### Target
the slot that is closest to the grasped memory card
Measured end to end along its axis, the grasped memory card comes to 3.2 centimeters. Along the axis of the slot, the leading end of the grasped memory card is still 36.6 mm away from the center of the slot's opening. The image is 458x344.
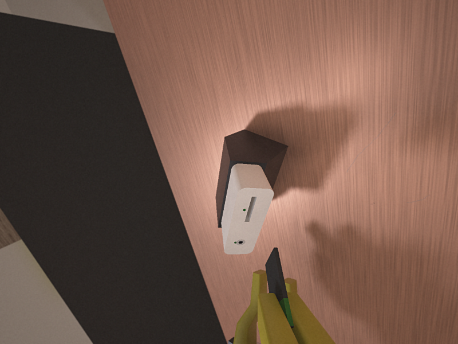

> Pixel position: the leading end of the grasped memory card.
(270, 256)

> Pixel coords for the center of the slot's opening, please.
(250, 209)

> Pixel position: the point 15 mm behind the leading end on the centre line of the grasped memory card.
(276, 286)

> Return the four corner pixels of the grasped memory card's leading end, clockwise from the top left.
(273, 247), (277, 247), (268, 264), (265, 264)

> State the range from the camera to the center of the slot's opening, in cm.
13.6 cm

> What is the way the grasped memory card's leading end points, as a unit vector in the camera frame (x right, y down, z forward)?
[-0.01, -0.69, 0.72]

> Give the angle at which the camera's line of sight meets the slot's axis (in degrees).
48

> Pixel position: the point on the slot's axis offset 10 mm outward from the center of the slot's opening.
(253, 220)

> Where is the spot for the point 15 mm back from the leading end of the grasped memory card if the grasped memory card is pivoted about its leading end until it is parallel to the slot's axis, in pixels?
(280, 284)

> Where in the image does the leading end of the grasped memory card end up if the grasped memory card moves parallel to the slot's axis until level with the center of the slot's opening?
(255, 209)

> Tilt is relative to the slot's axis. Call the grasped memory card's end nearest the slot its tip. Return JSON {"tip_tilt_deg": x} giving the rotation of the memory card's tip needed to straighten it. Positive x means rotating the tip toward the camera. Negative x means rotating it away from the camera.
{"tip_tilt_deg": -8}

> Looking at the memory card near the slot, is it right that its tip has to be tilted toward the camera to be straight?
No

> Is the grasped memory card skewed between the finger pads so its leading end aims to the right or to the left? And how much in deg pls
1° right

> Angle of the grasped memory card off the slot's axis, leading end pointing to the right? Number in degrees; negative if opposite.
8

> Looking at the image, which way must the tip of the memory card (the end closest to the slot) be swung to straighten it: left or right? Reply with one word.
left

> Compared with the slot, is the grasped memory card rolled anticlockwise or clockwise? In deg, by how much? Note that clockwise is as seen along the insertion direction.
6° anticlockwise

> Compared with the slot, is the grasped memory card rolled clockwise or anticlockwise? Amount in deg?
6° anticlockwise

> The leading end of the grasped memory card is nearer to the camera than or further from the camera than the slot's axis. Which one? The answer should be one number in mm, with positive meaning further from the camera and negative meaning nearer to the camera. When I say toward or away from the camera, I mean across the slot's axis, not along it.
1.4

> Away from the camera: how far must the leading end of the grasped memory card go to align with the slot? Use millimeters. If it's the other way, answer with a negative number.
-1.4
